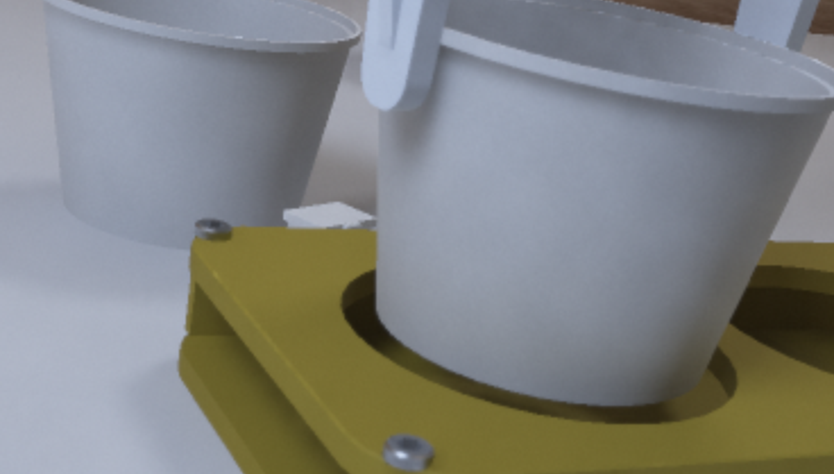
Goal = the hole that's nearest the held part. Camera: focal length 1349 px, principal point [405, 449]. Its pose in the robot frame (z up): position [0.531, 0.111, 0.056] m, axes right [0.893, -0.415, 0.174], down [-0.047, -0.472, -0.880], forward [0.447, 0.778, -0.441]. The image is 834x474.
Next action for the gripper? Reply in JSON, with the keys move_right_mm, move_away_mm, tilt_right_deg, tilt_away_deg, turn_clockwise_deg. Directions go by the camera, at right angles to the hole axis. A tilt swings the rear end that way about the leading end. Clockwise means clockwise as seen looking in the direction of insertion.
{"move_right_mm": 0.0, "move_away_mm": 0.0, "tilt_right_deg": 0, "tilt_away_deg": 0, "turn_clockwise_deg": 0}

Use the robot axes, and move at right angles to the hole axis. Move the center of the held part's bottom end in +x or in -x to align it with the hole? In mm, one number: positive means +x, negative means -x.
0

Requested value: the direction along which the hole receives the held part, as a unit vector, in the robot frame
[0.00, 0.00, -1.00]

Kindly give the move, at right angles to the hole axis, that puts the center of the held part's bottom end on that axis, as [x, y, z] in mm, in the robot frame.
[0.0, 0.0, 0.0]

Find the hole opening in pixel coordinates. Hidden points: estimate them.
[539, 332]

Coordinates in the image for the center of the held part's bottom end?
[539, 331]

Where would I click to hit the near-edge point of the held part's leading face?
[524, 394]

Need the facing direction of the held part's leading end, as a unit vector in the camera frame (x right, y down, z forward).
[-0.17, 0.88, 0.44]

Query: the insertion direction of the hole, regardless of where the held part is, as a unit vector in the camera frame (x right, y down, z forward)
[-0.17, 0.88, 0.44]

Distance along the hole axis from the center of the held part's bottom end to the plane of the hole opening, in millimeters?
0 mm

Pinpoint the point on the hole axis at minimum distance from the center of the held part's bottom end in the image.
[539, 331]

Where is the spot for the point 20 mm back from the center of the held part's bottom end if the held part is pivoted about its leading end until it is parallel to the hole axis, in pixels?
[567, 214]

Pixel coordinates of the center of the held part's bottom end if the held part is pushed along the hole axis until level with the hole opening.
[539, 332]
